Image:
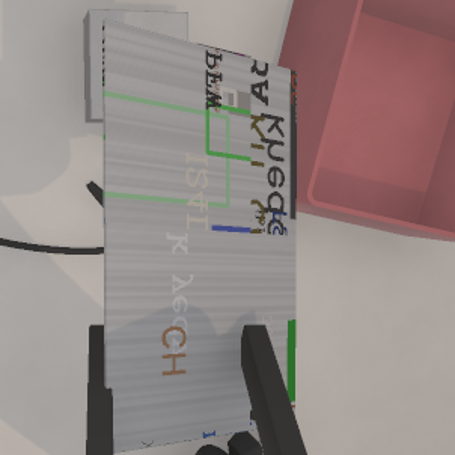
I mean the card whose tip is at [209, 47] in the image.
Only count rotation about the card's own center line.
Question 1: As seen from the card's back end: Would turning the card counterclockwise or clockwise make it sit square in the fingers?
counterclockwise
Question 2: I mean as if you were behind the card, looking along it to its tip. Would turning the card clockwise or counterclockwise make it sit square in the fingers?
counterclockwise
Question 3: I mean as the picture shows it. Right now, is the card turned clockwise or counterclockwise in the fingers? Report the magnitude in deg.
clockwise, 30 degrees
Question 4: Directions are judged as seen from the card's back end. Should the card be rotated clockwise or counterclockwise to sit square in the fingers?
counterclockwise
